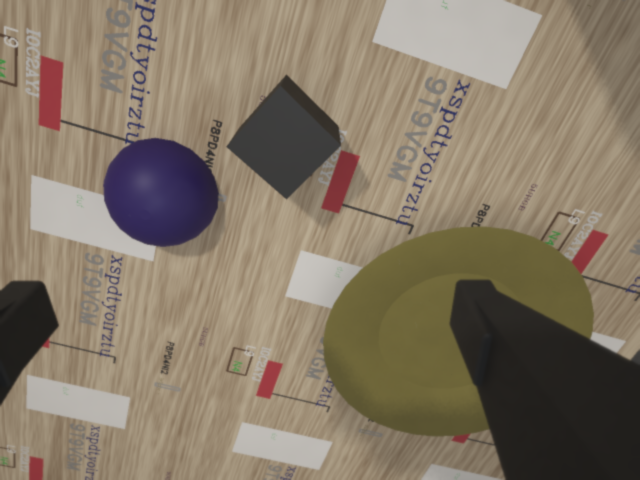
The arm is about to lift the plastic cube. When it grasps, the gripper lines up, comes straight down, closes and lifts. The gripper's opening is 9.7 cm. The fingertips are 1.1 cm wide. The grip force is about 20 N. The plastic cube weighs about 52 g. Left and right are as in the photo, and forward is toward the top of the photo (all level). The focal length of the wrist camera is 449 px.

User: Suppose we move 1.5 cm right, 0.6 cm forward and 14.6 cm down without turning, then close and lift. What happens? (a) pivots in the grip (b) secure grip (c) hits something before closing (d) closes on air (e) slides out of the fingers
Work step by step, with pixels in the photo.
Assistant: Open fingertips: [225, 130] and [409, 129]
Their height above the table: 1.1 cm
Way in: clear.
The fingers overlap it by 2.7 cm from their tips.
Width at the pads: 5.3 cm
Once gripped, the pads press on it head-on.
Weight: about 52 g
Center of mass: [286, 135], 0.1 cm horizontally from the middle of where it's gripped
The pads can hold that.
Answer: b

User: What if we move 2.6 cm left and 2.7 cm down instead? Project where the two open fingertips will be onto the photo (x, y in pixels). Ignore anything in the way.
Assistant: [13, 250] and [339, 249]
